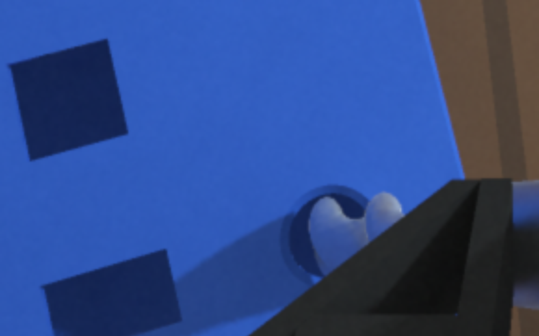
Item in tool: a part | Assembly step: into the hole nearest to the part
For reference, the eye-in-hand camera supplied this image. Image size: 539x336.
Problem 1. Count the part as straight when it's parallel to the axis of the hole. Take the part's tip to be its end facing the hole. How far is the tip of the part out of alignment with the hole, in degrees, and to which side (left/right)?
12 degrees, left
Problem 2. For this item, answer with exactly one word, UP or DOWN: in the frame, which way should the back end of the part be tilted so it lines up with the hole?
DOWN
